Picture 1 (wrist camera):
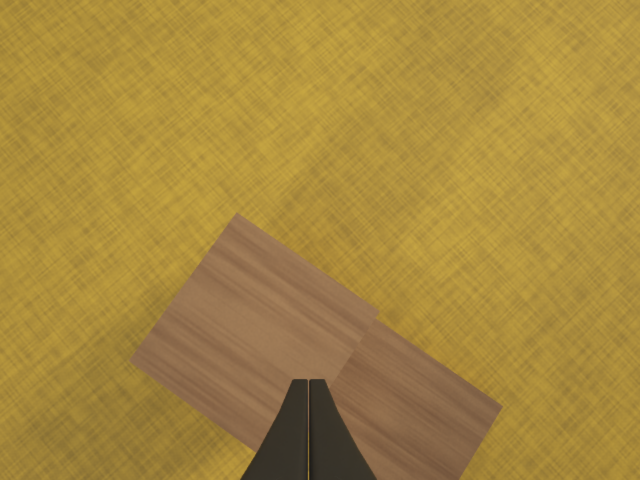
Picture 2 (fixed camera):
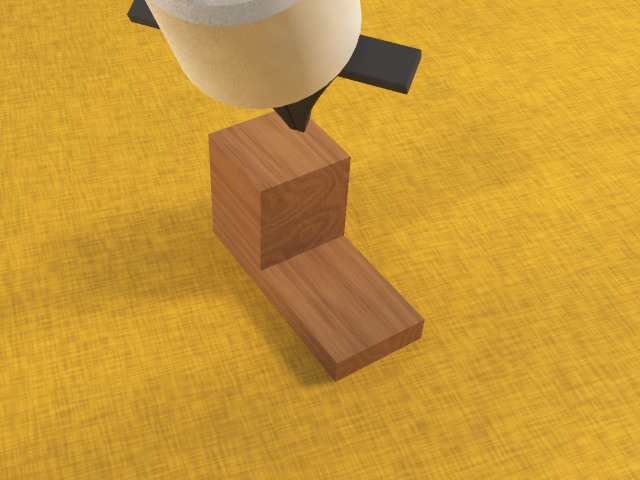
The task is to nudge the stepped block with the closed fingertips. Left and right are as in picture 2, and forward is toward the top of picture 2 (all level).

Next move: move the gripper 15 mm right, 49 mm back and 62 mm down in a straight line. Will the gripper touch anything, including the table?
No
